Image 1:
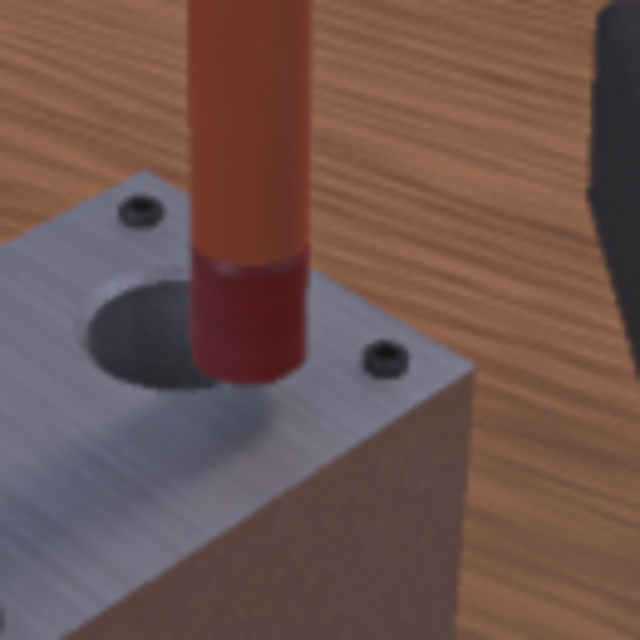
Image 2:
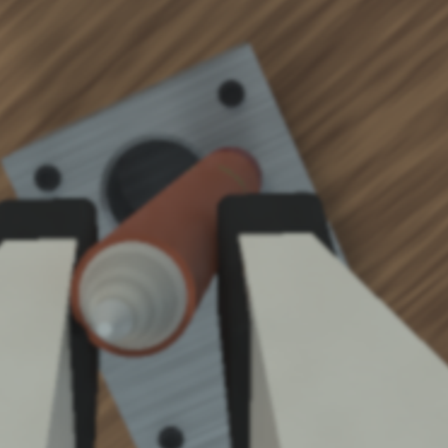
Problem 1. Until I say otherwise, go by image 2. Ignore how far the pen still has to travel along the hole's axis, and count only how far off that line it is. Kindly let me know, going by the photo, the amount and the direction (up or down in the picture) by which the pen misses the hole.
Up, 3 mm

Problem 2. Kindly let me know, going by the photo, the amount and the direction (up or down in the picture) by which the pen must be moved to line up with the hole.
Down, 3 mm

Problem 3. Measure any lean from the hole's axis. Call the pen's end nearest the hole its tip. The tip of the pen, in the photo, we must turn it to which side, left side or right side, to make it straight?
left

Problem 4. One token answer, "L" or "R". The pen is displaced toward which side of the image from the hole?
R

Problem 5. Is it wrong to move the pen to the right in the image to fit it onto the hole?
Yes
